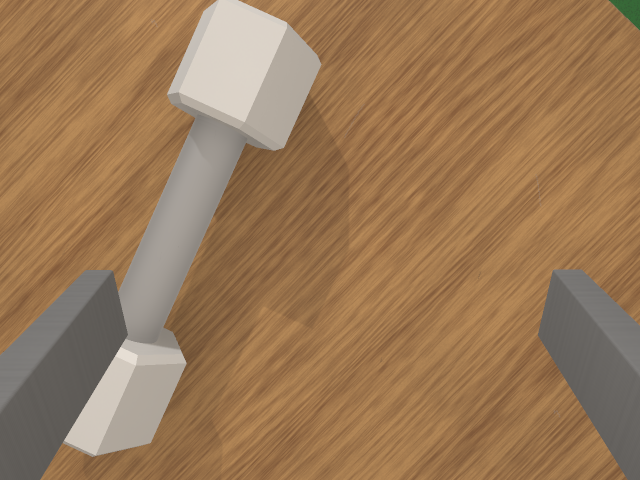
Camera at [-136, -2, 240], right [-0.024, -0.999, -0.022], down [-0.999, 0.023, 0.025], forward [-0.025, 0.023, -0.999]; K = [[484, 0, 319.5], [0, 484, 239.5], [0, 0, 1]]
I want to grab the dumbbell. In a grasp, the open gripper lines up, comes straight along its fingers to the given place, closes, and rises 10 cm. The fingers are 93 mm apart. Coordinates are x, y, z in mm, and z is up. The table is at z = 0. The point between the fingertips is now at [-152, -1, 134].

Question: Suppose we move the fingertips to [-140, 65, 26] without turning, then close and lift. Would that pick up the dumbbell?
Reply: No

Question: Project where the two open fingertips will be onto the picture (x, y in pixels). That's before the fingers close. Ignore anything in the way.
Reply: [77, 240] and [285, 240]

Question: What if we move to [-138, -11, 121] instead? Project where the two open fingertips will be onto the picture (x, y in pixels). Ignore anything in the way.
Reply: [181, 237] and [561, 236]
